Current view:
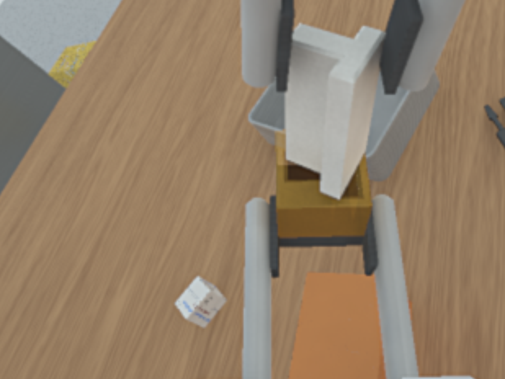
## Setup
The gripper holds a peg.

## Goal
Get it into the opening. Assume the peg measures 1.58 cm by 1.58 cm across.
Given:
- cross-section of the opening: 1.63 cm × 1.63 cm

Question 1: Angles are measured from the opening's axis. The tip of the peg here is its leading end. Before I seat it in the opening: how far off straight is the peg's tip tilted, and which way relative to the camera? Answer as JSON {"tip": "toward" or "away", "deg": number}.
{"tip": "toward", "deg": 6}

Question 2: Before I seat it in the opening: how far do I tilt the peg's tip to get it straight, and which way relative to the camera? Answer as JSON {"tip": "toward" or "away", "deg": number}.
{"tip": "away", "deg": 6}

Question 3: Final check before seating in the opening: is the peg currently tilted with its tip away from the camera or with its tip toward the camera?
It is tilted with its tip 6° toward the camera.

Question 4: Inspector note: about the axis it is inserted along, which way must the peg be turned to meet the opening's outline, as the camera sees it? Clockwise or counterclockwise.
counterclockwise

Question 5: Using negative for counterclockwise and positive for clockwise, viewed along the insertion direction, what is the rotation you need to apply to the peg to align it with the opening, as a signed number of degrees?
-29°
